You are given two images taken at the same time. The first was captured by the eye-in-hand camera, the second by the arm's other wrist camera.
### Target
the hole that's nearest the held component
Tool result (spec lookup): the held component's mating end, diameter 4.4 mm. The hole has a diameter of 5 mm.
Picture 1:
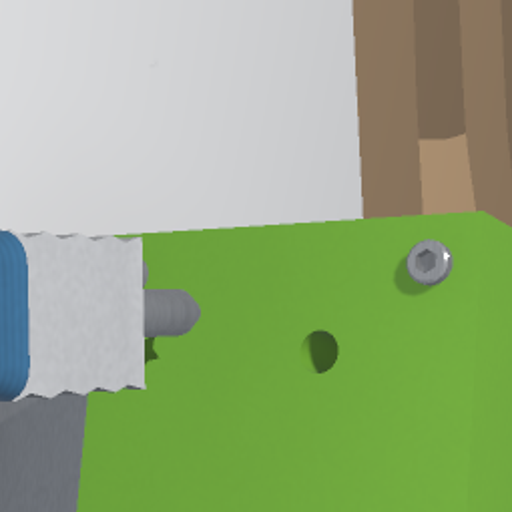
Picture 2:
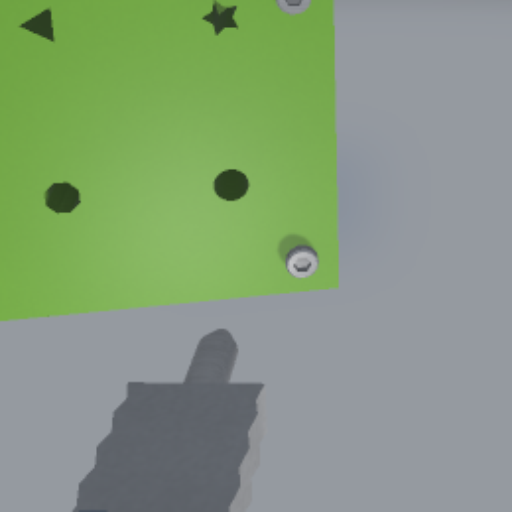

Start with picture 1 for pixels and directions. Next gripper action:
Tilt the held component's back end 10° up in the image, pivoting on its leading end. Shift the held component 3.3 mm farther from the camera. Then slide it straight in.
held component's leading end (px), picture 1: [191, 312]
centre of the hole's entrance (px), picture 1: [318, 351]
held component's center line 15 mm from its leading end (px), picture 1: [88, 314]
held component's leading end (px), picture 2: [222, 337]
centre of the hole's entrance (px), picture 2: [231, 185]
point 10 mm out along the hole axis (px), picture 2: [230, 219]
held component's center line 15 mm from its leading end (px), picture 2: [187, 439]
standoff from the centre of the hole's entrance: 30.0 mm
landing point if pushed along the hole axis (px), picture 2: [227, 205]
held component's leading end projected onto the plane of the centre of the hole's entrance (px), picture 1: [343, 358]
